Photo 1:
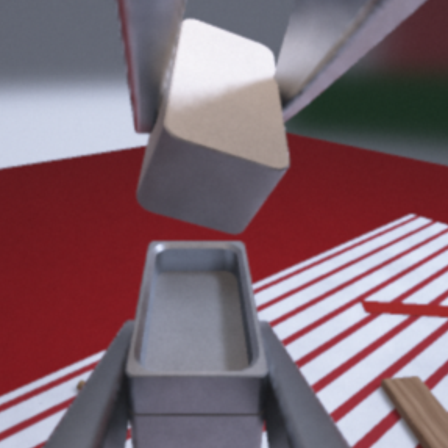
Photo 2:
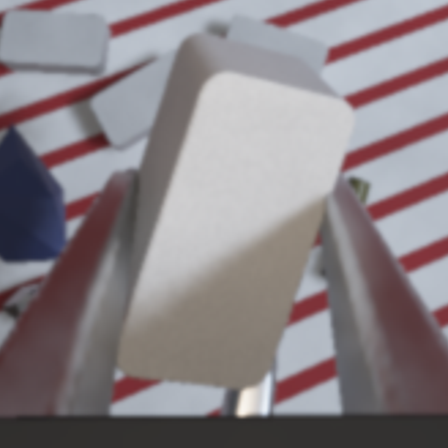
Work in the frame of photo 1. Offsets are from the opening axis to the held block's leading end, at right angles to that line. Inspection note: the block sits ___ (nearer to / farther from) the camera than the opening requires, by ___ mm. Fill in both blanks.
Farther from, 4 mm
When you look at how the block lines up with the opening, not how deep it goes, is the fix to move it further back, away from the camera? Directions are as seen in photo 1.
No
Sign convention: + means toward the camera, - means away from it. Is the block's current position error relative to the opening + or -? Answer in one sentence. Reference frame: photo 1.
The error is -.
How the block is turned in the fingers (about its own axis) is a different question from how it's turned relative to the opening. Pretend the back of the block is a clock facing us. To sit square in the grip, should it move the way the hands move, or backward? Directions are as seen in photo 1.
It should move backward, 18°.
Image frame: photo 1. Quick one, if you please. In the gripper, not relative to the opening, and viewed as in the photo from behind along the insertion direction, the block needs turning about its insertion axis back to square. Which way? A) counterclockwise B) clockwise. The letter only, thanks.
A
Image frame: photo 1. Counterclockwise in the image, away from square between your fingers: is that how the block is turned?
No
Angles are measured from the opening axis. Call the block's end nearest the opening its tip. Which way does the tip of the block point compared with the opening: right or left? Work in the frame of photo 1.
Left
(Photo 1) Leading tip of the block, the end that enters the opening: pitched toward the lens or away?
Away
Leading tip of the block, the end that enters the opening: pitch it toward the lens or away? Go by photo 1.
Toward the lens
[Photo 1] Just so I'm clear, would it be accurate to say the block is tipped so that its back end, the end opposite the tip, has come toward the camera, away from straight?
Yes
